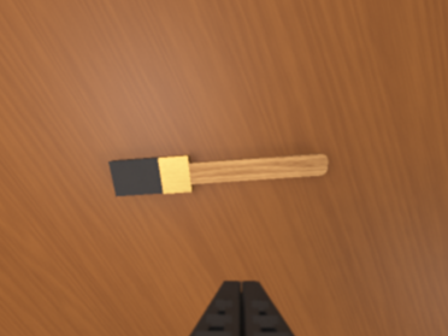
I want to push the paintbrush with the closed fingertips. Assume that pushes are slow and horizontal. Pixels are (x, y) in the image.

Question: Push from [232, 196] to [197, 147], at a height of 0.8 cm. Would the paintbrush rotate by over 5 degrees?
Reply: Yes.
